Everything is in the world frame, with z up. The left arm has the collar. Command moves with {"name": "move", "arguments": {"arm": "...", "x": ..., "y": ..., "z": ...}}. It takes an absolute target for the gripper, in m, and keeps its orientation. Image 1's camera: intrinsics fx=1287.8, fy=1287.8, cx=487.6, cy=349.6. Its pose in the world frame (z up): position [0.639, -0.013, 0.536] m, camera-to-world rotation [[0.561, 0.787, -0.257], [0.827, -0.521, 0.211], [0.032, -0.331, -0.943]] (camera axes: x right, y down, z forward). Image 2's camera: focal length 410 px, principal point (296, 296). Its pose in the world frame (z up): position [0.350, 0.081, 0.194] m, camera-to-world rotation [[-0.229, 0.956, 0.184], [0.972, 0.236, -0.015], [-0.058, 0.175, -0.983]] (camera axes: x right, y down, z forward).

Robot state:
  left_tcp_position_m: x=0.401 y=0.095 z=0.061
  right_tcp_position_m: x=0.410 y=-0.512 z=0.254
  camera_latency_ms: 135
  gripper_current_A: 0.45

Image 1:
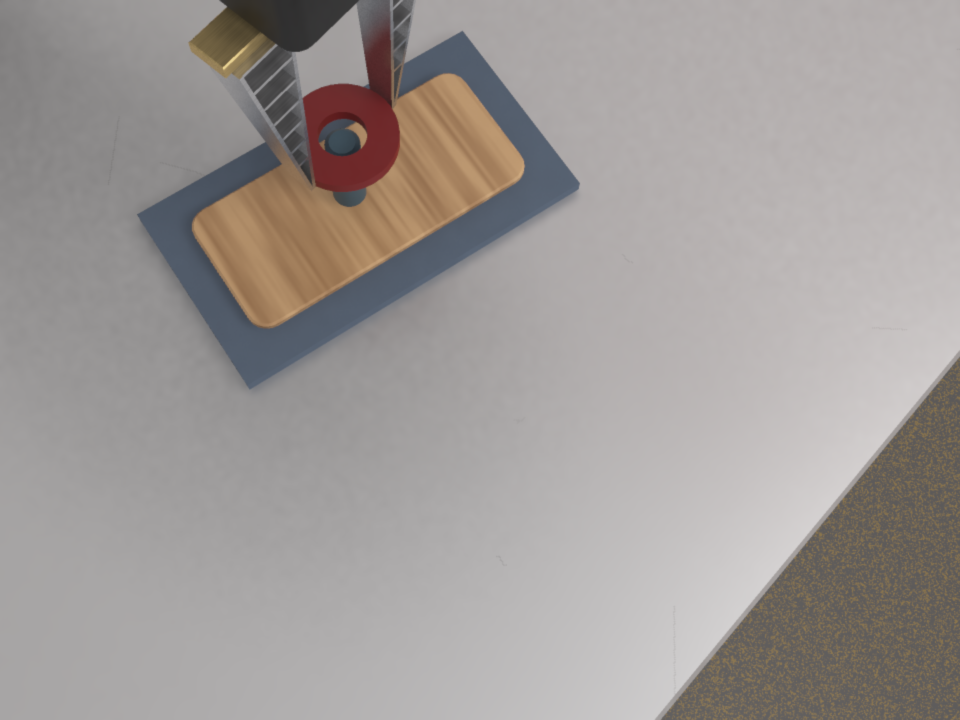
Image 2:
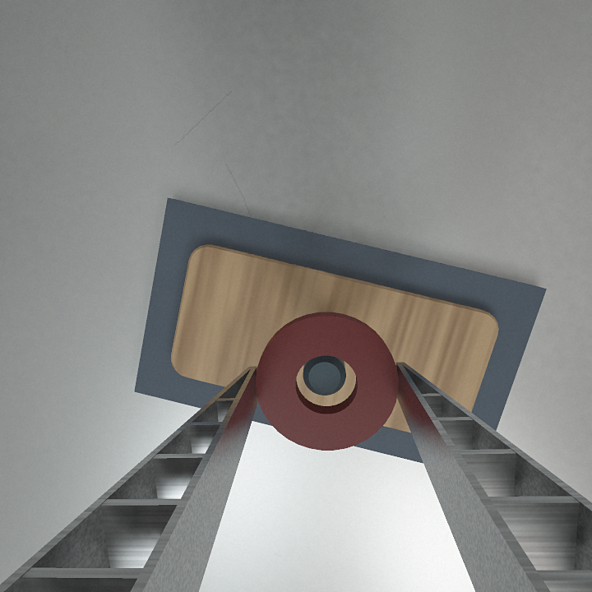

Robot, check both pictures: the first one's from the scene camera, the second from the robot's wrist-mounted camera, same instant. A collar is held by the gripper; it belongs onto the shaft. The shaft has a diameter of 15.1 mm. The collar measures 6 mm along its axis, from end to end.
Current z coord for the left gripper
0.061

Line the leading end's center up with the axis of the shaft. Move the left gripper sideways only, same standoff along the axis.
{"name": "move", "arguments": {"arm": "left", "x": 0.401, "y": 0.094, "z": 0.061}}
